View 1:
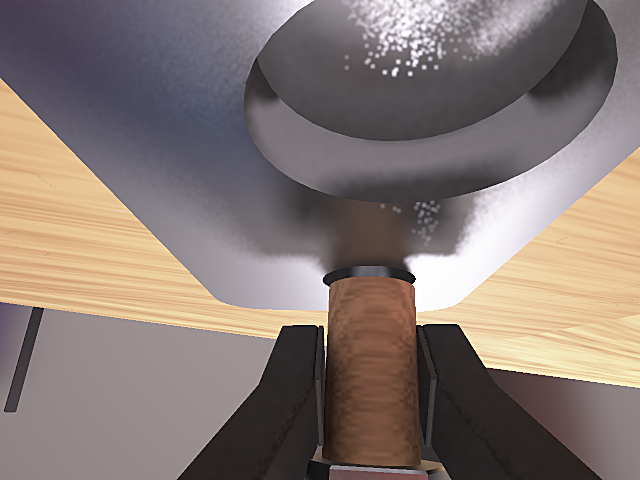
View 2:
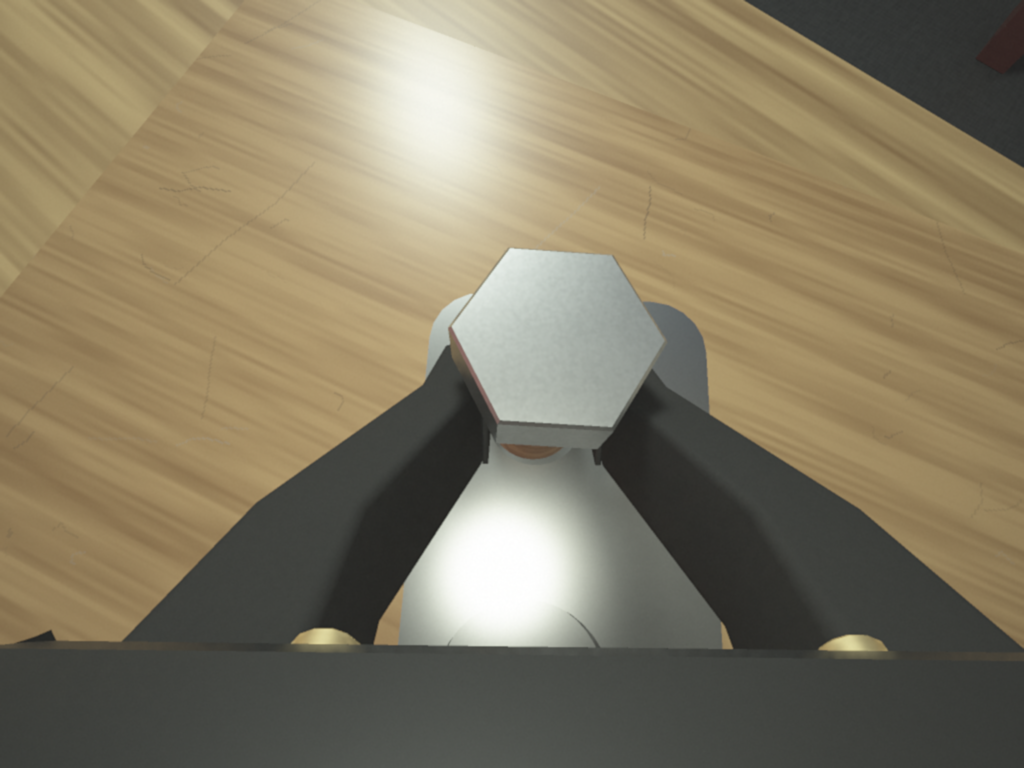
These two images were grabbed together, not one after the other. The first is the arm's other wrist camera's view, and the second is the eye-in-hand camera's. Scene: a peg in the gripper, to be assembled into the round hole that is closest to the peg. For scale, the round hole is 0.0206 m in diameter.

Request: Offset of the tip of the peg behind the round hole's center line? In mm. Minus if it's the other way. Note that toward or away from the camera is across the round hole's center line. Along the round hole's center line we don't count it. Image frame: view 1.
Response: 0
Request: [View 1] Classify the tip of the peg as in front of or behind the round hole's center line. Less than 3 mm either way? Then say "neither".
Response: neither
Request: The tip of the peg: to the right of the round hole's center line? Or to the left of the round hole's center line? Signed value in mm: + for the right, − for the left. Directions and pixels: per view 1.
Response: 1
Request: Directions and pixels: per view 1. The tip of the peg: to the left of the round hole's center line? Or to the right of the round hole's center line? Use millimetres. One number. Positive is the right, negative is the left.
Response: 1
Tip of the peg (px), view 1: (371, 289)
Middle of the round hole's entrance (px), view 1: (368, 280)
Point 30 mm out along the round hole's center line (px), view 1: (372, 427)
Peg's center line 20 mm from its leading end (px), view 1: (371, 384)
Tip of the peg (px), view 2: (532, 416)
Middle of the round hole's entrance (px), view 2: (534, 418)
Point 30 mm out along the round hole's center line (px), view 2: (544, 375)
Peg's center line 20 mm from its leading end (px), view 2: (541, 389)
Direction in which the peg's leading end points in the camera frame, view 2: [-0.05, 0.31, 0.95]
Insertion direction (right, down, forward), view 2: [-0.02, 0.31, 0.95]
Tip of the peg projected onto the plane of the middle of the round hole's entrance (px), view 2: (532, 419)
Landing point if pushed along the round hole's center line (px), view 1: (371, 280)
